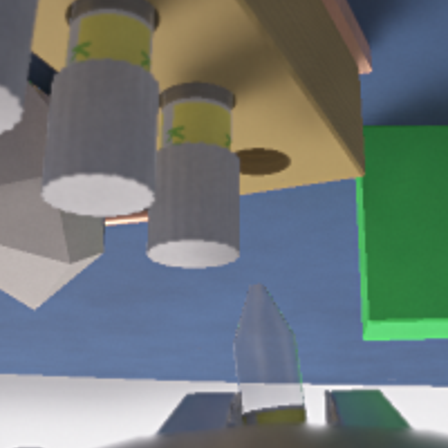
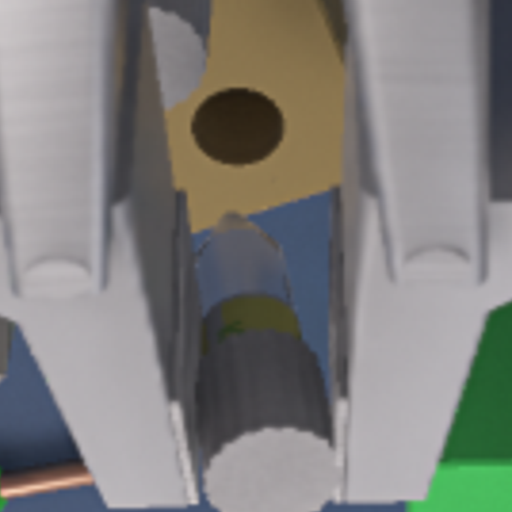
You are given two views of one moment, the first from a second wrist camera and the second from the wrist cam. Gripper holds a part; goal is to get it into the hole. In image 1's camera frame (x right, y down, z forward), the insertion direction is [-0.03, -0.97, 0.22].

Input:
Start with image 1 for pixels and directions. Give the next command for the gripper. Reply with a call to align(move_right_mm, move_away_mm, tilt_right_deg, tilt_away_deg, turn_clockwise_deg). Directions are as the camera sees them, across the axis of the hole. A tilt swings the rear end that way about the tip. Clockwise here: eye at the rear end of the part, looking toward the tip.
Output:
align(0.3, 0.8, -7, 1, 0)
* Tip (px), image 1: x=256, y=286
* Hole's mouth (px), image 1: x=257, y=162
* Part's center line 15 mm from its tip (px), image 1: x=268, y=374
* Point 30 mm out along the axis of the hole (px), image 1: x=259, y=330
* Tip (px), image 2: x=231, y=220
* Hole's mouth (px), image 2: x=238, y=127
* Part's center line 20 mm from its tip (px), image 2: x=248, y=326
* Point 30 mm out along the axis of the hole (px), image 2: x=231, y=263
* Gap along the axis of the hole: 22.7 mm
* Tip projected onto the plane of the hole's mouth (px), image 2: x=236, y=121
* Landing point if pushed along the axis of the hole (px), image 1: x=255, y=160
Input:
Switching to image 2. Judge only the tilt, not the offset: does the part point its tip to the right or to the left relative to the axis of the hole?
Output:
Left
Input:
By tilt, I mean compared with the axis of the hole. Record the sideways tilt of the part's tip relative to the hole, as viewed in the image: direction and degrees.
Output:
Left, 7°
